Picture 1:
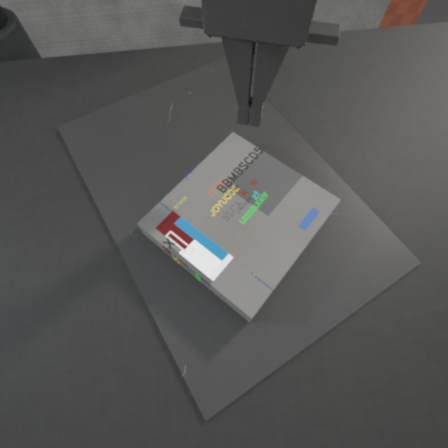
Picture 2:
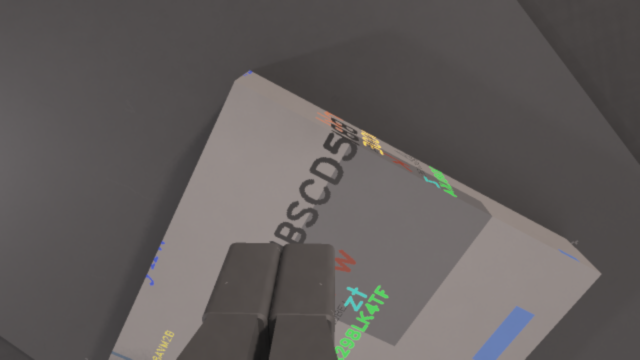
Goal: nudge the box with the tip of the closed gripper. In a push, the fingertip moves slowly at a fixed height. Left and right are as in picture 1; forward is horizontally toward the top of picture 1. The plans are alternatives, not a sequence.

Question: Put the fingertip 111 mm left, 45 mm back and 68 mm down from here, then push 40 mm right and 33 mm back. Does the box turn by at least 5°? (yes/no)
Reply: yes

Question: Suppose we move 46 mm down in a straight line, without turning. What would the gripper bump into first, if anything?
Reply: Nothing

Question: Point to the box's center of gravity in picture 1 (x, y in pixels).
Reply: [240, 217]

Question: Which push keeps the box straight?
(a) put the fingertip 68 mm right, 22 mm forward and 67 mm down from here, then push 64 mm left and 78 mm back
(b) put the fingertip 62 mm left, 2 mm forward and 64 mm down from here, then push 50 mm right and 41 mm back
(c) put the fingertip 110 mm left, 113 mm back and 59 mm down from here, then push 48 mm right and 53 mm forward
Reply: (a)

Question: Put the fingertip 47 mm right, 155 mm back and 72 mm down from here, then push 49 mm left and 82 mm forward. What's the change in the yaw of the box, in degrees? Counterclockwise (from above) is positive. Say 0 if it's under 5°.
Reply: 0

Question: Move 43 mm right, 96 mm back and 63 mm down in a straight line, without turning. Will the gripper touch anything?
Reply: Yes

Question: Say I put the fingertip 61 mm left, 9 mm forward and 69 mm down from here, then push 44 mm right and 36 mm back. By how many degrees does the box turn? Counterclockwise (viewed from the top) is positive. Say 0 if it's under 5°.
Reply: -11

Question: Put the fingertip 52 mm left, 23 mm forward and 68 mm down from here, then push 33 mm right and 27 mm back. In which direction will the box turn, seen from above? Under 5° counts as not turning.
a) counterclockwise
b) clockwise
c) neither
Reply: b

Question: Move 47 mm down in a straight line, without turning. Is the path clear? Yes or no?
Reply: Yes

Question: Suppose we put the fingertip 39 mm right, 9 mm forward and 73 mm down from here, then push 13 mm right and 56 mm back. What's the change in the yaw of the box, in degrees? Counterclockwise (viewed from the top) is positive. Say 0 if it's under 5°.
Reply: -22

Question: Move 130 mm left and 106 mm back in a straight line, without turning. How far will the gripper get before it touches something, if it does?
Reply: All the way
